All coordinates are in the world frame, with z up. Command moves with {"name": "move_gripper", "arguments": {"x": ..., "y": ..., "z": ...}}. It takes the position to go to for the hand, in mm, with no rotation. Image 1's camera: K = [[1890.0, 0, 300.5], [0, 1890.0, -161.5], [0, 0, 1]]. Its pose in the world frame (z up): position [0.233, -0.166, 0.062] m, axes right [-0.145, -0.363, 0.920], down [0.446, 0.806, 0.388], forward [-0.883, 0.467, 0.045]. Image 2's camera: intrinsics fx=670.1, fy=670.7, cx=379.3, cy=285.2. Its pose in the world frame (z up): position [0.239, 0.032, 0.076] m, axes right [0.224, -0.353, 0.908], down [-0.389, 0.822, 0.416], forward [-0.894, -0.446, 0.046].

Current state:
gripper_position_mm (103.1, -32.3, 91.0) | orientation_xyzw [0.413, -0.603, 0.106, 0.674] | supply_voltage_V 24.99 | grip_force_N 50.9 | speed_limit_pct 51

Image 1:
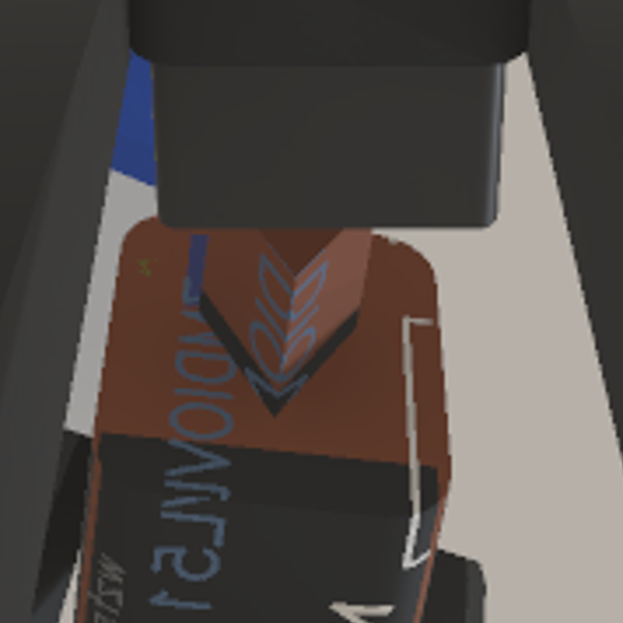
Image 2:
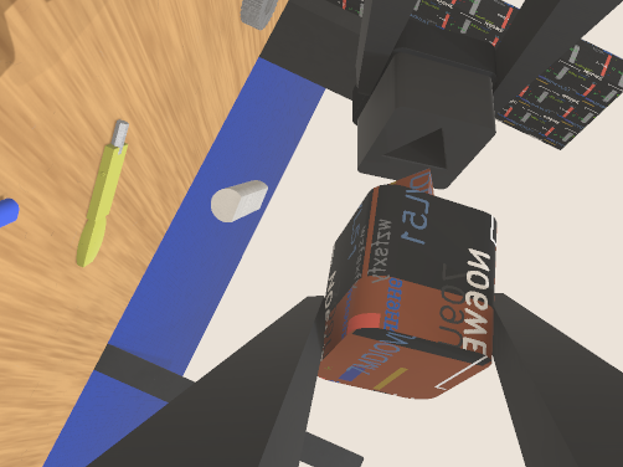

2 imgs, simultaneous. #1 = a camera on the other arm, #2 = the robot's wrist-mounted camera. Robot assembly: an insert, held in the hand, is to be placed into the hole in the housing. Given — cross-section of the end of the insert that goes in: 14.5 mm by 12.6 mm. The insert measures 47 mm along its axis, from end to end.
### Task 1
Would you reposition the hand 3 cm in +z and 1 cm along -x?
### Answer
{"name": "move_gripper", "arguments": {"x": 93.1, "y": -32.3, "z": 121.0}}
